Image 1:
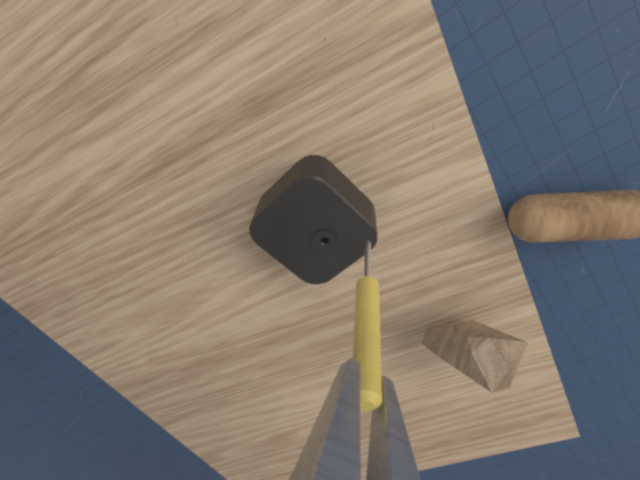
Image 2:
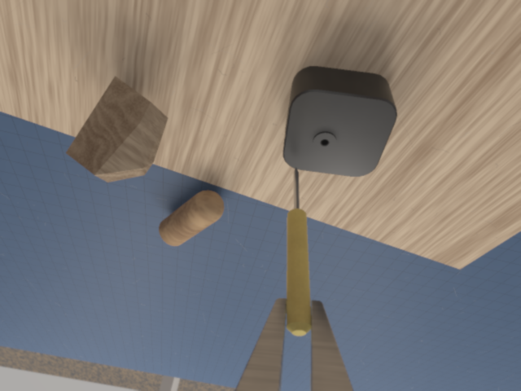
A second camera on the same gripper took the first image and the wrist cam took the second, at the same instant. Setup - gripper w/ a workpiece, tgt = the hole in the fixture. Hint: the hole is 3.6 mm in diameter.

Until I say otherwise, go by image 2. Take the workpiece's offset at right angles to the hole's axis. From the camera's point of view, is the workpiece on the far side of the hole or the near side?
The far side
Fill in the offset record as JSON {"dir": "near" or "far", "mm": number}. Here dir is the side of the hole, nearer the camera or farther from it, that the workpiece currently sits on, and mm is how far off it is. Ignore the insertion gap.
{"dir": "far", "mm": 14}
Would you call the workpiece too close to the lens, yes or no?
No
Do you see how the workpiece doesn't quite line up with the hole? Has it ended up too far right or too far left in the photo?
It's ended up too far left.
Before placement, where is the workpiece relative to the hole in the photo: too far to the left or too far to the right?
It's too far to the left.
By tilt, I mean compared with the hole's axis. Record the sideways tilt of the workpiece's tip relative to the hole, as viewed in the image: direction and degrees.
Left, 3.0°
